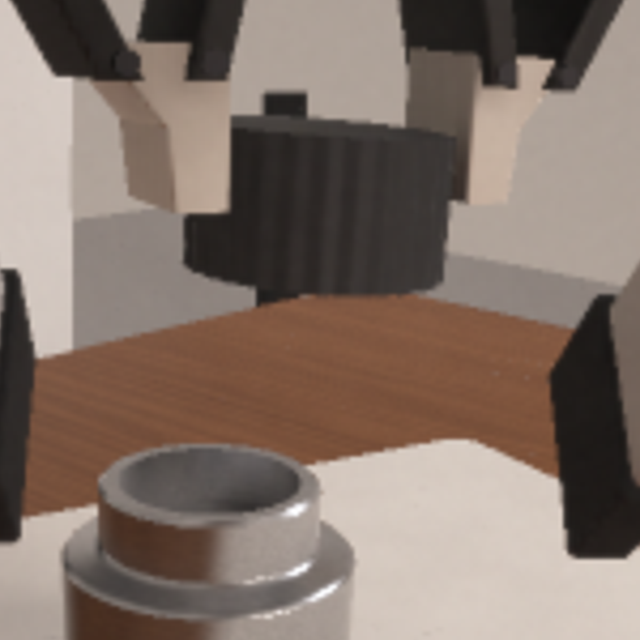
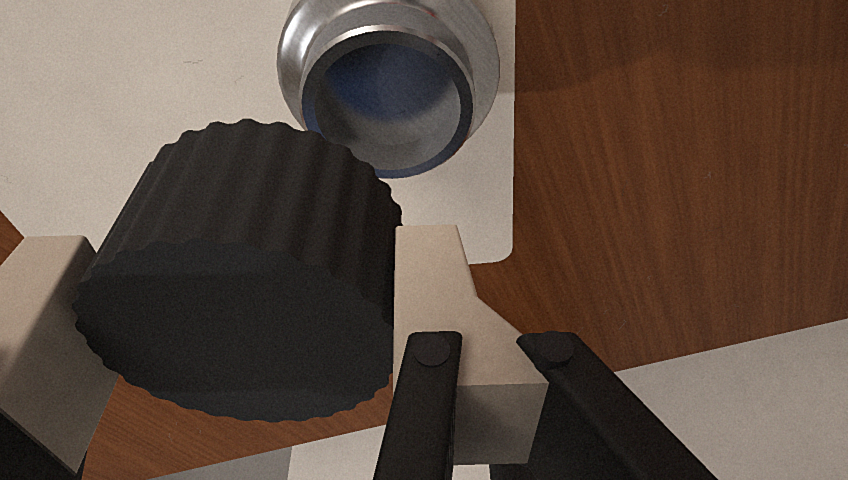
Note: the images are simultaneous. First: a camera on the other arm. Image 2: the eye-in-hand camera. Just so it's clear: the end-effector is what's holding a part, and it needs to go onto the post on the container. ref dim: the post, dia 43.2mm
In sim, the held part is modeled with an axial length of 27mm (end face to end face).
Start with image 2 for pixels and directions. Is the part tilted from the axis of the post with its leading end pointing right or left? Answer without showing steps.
right
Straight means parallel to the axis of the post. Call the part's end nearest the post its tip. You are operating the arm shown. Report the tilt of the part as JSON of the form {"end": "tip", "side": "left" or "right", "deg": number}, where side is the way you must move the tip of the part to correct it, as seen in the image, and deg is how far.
{"end": "tip", "side": "left", "deg": 1.9}
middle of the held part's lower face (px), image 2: (276, 229)
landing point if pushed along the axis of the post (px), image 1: (304, 466)
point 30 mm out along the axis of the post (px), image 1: (212, 327)
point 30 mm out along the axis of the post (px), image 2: (384, 193)
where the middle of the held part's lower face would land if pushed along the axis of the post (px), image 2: (303, 113)
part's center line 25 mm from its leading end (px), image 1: (322, 137)
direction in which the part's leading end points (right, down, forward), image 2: [0.01, -0.71, 0.70]
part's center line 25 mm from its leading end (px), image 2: (246, 337)
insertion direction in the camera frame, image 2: [-0.02, -0.72, 0.70]
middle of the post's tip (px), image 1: (209, 479)
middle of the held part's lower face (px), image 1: (312, 268)
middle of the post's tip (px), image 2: (387, 112)
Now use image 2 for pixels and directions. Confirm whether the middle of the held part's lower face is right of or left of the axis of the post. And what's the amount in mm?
left, 20.0 mm
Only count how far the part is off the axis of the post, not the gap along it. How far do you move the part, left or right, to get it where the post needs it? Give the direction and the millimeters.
20.0 mm right
